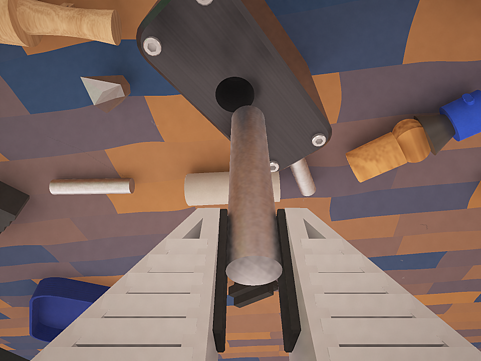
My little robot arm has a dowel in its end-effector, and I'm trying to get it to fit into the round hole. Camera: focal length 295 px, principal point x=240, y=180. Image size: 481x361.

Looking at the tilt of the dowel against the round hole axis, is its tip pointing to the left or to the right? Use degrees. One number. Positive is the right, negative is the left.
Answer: 0

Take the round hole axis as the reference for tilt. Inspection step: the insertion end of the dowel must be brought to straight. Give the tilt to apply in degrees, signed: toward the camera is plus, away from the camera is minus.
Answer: 2°

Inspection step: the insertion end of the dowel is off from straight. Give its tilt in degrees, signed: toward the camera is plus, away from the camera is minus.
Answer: -2°

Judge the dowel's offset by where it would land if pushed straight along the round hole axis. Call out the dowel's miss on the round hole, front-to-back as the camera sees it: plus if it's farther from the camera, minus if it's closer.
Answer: +3 mm

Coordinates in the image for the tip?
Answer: x=248, y=120

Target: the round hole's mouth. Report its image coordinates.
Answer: x=234, y=95

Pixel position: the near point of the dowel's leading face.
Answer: x=248, y=105

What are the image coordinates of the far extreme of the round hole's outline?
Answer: x=235, y=112

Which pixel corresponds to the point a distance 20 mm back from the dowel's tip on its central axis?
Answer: x=249, y=165

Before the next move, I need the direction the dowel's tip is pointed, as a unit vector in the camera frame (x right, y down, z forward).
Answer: [0.00, -0.68, 0.73]

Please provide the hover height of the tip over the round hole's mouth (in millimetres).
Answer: 9

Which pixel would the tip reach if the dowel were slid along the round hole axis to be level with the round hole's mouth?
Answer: x=247, y=104
